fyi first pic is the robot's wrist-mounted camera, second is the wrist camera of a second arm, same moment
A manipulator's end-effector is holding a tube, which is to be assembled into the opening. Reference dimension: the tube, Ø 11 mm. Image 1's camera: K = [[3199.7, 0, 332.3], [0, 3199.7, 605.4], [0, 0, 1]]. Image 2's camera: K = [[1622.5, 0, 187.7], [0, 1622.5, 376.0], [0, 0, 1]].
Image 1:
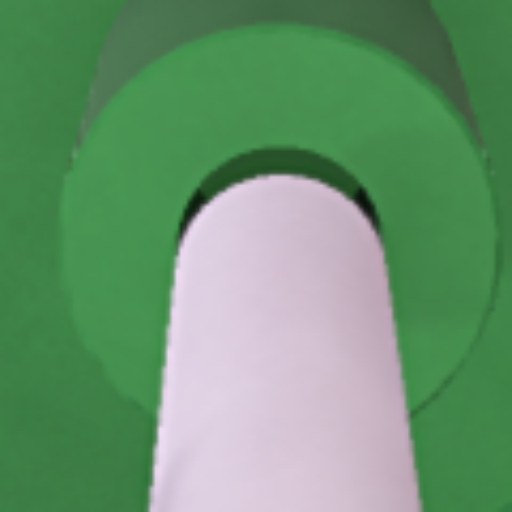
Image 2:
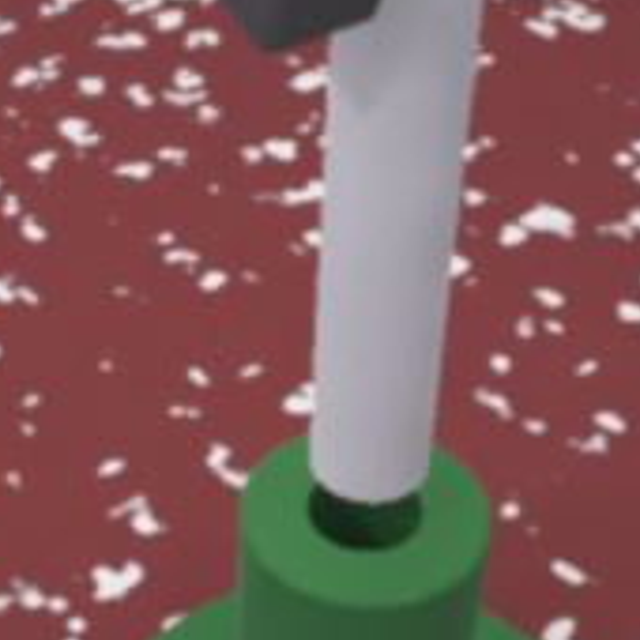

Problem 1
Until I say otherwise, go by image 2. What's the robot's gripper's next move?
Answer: It's lined up and straight, so slide it straight in.
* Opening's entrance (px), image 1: (280, 248)
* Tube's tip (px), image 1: (281, 279)
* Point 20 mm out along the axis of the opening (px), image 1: (282, 347)
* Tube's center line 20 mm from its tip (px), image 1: (282, 385)
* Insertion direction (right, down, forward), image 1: [-0.02, -0.34, 0.94]
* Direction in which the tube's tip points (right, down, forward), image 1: [-0.02, -0.34, 0.94]
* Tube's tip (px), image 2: (368, 459)
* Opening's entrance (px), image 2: (364, 509)
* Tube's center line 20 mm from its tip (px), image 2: (382, 291)
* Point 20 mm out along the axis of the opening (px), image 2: (377, 350)
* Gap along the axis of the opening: 6.6 mm
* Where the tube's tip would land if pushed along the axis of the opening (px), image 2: (364, 509)
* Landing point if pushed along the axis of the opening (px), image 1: (280, 248)
